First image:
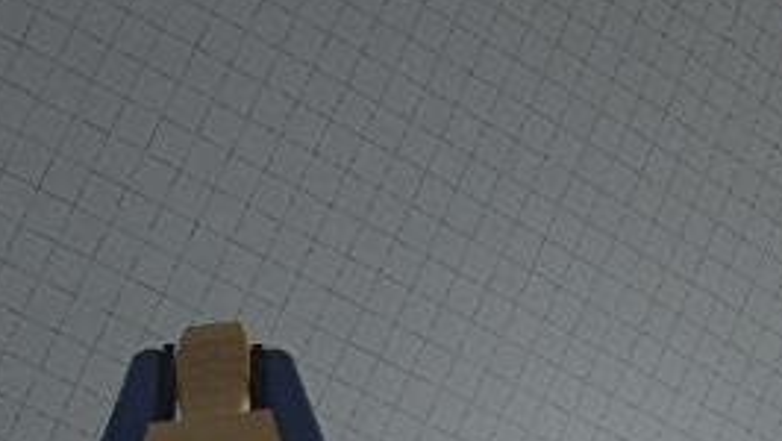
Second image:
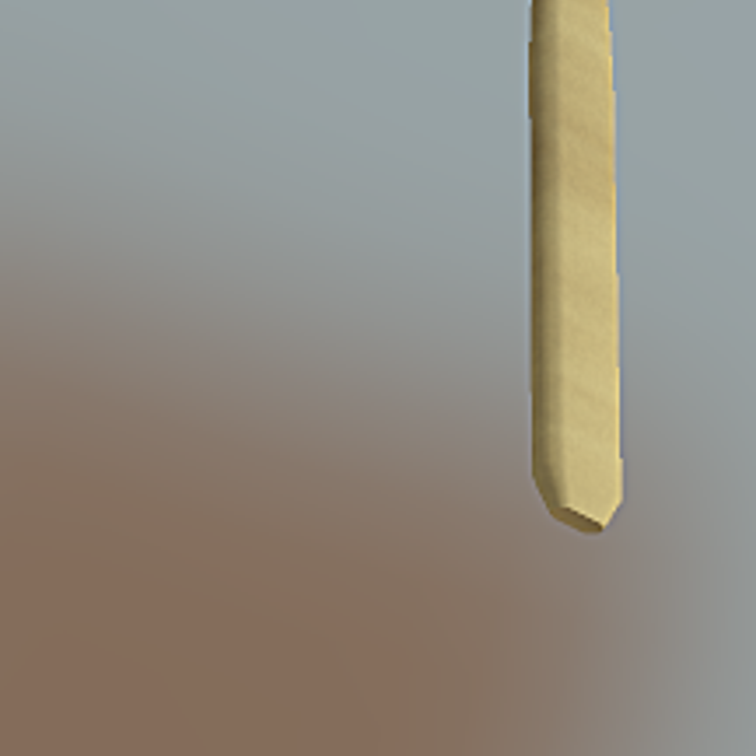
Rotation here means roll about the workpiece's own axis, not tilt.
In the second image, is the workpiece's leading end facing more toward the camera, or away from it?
Toward
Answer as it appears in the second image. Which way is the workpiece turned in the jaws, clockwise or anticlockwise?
Clockwise
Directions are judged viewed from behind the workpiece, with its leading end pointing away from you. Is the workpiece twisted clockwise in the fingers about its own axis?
No
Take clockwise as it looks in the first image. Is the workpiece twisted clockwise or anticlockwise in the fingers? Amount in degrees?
7 deg anticlockwise
